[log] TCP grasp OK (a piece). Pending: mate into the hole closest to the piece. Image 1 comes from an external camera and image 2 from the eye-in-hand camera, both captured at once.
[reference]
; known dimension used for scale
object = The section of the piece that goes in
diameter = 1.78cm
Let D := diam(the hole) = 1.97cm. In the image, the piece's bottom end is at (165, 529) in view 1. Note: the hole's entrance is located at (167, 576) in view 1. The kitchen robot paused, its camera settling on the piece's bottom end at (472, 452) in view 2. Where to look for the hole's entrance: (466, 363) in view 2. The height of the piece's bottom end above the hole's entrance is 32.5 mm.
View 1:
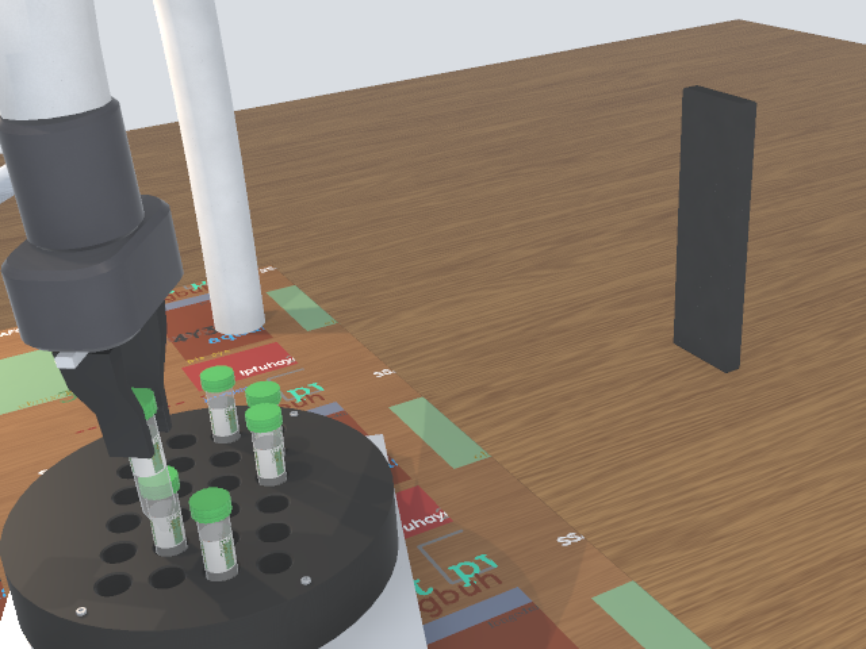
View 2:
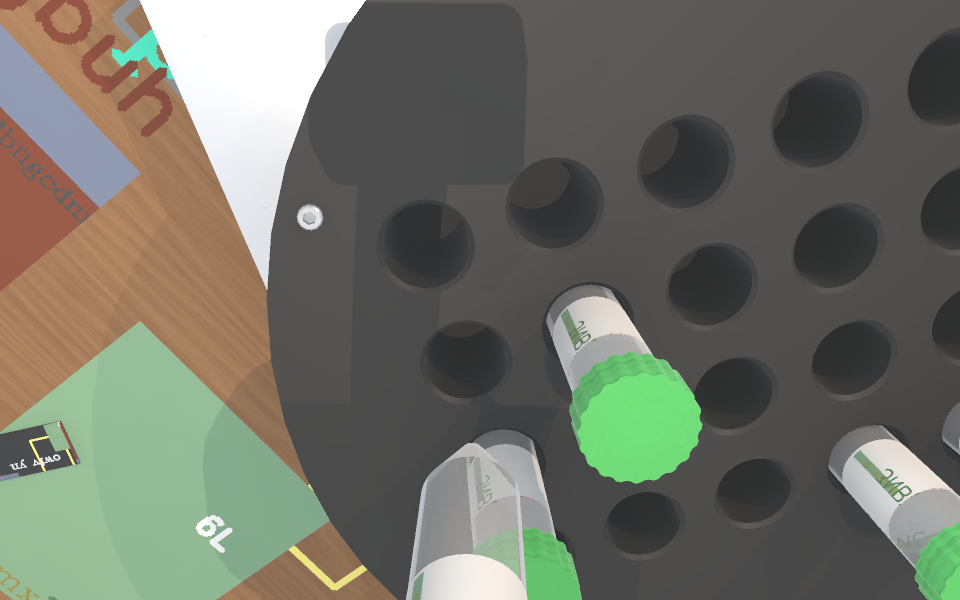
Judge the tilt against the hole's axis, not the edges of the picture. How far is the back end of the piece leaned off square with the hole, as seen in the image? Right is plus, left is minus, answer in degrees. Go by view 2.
-4°

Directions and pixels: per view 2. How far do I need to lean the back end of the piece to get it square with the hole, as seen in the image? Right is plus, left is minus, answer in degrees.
4°

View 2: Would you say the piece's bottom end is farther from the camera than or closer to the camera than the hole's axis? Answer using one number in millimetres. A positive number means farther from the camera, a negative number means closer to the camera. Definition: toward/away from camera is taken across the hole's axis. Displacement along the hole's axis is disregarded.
4.0

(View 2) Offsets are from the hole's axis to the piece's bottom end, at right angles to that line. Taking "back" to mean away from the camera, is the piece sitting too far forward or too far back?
too far back

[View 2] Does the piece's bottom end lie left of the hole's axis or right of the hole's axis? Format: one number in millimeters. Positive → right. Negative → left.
-0.7

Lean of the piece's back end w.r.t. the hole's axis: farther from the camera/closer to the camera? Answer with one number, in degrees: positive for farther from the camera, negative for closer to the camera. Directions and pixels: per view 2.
-1

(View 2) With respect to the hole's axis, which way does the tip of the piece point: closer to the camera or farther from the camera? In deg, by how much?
farther, 1 degree

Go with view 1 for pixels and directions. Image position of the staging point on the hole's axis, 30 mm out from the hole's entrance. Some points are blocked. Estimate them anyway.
(159, 532)

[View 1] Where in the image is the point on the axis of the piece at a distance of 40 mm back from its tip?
(150, 470)

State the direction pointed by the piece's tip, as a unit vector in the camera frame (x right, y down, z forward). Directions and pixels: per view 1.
[0.08, 0.87, 0.49]

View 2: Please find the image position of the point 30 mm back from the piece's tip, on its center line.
(468, 550)

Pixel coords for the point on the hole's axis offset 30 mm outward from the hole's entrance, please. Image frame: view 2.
(473, 428)

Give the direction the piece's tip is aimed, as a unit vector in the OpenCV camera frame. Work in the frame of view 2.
[0.01, -0.34, 0.94]

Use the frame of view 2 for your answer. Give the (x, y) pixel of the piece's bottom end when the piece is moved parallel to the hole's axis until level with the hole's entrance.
(465, 379)

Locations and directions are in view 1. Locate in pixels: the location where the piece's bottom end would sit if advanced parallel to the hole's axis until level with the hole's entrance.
(174, 577)
